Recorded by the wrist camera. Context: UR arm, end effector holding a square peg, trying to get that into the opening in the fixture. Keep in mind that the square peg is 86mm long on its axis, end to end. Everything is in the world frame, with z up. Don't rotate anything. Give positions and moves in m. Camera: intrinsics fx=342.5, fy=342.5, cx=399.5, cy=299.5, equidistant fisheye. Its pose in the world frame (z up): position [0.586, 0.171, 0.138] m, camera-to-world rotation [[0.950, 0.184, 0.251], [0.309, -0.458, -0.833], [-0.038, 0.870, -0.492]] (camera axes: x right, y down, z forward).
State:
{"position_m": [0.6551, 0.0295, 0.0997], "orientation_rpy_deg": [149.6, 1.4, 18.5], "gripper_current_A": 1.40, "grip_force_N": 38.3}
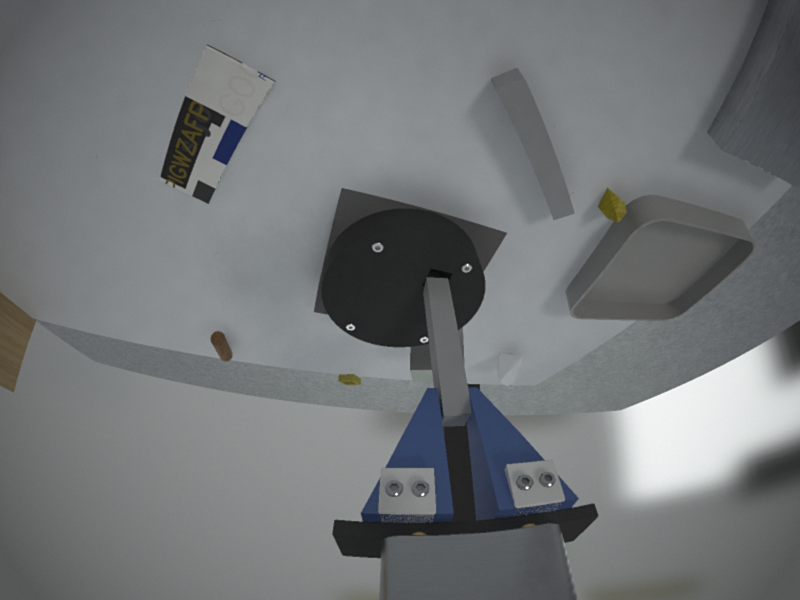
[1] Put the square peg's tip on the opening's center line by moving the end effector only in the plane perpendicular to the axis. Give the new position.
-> [0.6548, 0.0335, 0.0986]
